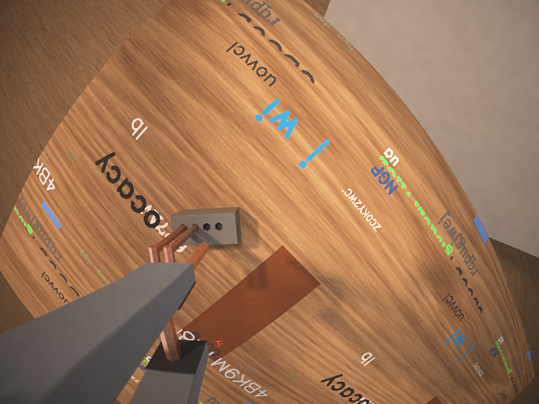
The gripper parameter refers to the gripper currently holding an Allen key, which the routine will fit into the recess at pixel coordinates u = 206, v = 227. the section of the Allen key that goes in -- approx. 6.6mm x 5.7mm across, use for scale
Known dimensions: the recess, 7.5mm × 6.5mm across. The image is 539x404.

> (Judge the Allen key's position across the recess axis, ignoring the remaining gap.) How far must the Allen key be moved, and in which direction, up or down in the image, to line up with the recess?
4.3 mm down

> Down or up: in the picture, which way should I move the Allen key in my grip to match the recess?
down

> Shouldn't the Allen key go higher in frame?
No

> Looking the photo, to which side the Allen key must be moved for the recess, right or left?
Left

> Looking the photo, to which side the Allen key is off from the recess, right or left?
Right

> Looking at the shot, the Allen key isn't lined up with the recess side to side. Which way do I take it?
Left
